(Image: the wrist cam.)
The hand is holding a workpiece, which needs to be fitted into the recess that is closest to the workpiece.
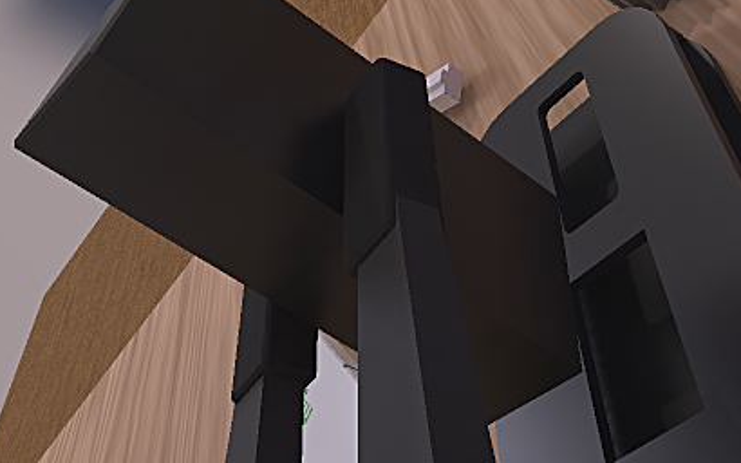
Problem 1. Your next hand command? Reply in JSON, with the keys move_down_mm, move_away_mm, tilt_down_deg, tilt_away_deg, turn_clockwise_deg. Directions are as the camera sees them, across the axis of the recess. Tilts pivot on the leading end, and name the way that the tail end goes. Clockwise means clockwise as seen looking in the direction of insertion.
{"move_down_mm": -2.3, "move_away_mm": -0.1, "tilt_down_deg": 6, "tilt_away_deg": -1, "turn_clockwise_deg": -1}
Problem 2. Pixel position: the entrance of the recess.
(626, 339)
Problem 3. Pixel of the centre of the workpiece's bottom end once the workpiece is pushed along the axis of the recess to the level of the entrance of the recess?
(621, 353)
